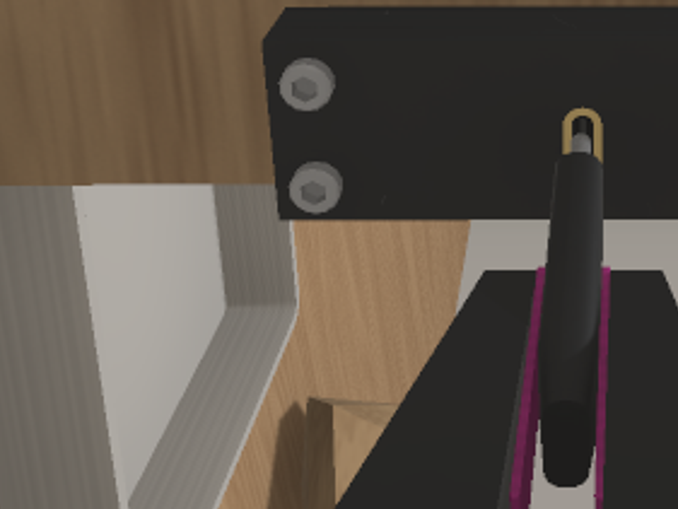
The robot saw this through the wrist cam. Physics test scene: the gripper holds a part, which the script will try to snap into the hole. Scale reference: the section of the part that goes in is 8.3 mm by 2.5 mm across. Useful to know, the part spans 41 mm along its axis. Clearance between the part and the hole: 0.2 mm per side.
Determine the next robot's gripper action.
It's lined up and straight, so slide it straight in.
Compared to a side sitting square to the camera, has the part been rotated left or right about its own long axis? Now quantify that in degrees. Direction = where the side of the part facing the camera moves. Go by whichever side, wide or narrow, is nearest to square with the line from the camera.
3.4° left
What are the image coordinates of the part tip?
(581, 161)
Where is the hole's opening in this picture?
(582, 145)
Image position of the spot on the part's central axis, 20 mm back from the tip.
(575, 273)
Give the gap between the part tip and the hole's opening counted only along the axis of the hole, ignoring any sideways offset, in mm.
3.6
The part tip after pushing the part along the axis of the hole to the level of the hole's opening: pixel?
(582, 145)
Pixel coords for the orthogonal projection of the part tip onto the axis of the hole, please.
(581, 161)
